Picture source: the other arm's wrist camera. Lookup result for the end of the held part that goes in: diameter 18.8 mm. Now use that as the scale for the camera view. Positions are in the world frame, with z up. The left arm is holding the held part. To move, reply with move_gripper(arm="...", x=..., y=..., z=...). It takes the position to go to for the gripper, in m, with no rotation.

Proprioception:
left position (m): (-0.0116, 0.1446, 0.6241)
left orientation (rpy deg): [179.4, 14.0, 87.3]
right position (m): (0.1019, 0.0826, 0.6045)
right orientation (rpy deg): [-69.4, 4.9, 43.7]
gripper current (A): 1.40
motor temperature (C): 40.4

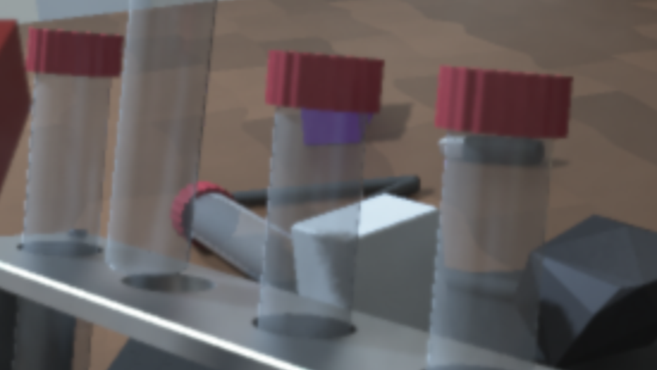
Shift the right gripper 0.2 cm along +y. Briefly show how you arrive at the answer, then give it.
Now at (0.1019, 0.0826, 0.6045)
Move by (0.0000, 0.0020, 0.0000)
x: 0.1019 + 0.0000 = 0.1019
y: 0.0826 + 0.0020 = 0.0846
z: 0.6045 + 0.0000 = 0.6045
Final answer: move_gripper(arm="right", x=0.1019, y=0.0846, z=0.6045)
